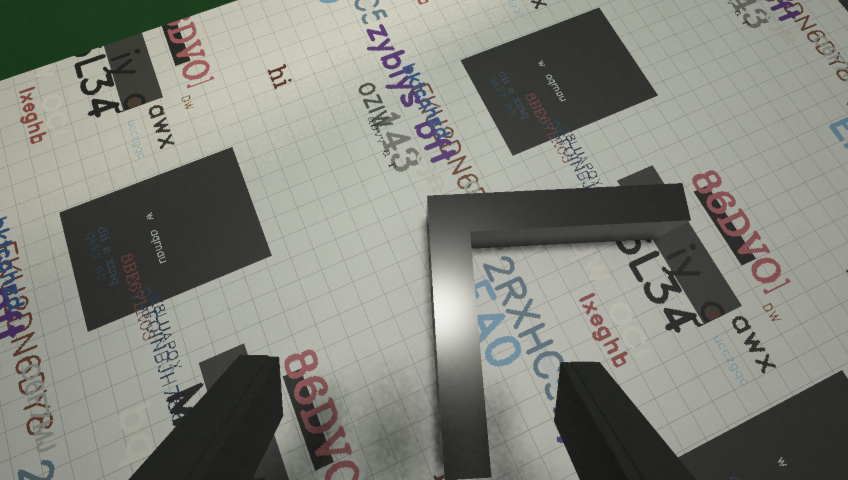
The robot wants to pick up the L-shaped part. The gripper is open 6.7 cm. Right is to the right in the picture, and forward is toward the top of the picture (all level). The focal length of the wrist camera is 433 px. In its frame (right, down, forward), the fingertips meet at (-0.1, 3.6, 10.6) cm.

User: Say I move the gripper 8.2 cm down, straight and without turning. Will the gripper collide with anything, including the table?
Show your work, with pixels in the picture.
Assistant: Path of the gripper's tip: (419, 388) to (419, 376)
Height above the table: 11.7 cm to 3.5 cm
Nothing is in the way.
Answer: No.
